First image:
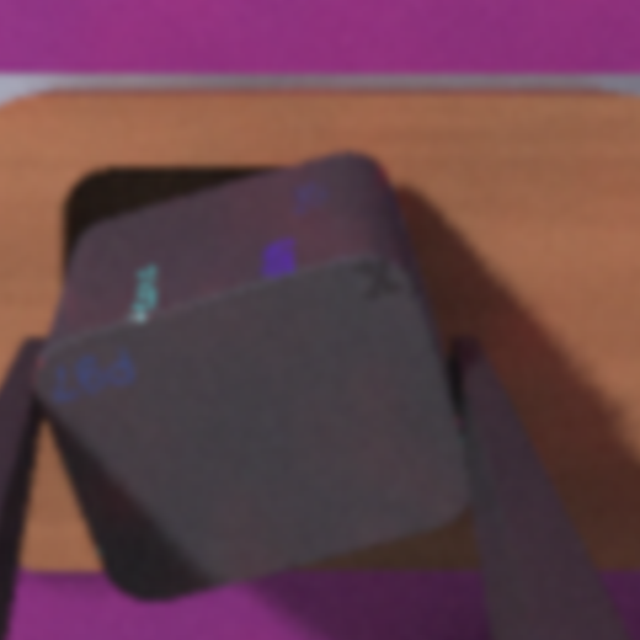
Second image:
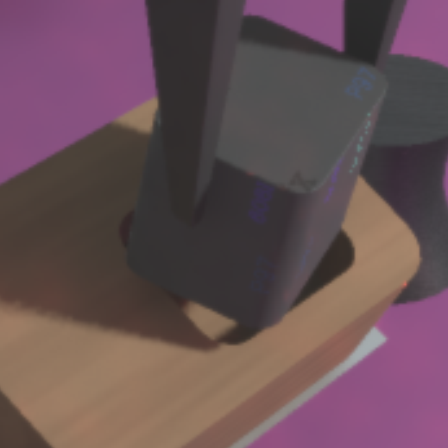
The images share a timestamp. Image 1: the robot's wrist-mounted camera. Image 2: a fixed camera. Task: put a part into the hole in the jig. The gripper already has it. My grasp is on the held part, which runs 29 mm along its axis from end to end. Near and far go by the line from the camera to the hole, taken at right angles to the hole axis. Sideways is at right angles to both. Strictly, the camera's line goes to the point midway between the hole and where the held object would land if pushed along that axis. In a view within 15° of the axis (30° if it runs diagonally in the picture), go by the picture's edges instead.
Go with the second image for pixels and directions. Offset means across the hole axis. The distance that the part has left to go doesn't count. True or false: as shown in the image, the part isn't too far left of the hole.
False
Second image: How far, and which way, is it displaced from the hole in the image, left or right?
0.8 mm left
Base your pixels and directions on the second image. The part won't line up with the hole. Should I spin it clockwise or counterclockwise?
Spin it 17.6° clockwise.
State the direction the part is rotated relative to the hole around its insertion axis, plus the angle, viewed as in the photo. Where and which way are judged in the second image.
counterclockwise, 17.6°
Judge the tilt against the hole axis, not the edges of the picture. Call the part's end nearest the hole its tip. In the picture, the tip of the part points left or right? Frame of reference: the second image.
right
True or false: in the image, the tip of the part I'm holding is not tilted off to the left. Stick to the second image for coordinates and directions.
True
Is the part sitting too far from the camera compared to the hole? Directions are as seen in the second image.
No
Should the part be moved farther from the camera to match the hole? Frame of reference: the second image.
Yes
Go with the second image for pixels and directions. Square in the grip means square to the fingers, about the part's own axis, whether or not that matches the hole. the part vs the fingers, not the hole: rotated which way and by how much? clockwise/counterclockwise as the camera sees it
counterclockwise, 17.7°
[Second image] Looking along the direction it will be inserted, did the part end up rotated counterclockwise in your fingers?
Yes
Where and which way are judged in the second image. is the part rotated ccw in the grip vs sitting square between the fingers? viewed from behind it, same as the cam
yes
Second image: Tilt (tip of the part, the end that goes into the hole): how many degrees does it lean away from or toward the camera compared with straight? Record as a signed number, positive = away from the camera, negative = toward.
-4.7°
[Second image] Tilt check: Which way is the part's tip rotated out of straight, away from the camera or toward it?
The tip is rotated 4.7° toward the camera.
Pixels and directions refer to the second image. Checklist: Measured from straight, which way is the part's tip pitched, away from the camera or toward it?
The tip is pitched 4.7° toward the camera.
